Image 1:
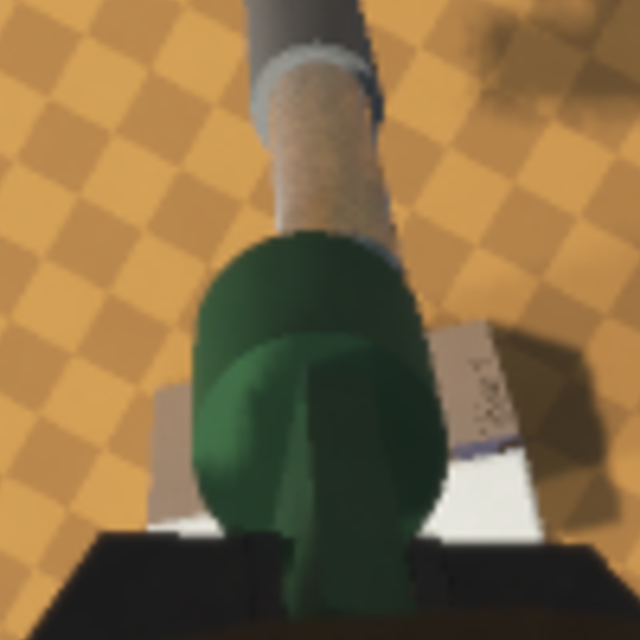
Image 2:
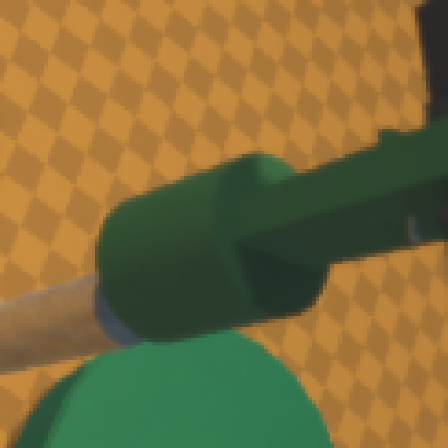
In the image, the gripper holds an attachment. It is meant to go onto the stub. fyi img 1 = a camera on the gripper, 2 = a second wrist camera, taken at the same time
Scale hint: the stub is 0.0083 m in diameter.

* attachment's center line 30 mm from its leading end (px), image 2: (356, 210)
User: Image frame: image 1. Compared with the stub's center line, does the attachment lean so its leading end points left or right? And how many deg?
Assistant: 0°
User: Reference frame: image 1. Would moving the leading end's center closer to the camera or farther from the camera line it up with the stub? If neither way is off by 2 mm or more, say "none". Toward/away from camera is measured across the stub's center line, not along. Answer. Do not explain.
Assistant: none
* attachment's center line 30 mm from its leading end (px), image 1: (328, 532)
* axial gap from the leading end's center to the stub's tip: 6.5 mm
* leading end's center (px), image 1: (309, 340)
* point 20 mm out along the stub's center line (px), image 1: (361, 401)
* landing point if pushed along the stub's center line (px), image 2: (116, 280)
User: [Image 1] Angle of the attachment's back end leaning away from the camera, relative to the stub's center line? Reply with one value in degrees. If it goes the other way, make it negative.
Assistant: 0
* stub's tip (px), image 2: (125, 306)
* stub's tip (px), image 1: (345, 293)
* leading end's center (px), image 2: (152, 270)
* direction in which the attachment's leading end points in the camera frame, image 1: [0.05, -0.18, 0.98]
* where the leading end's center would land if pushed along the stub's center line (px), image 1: (305, 307)
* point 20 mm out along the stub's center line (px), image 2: (246, 274)
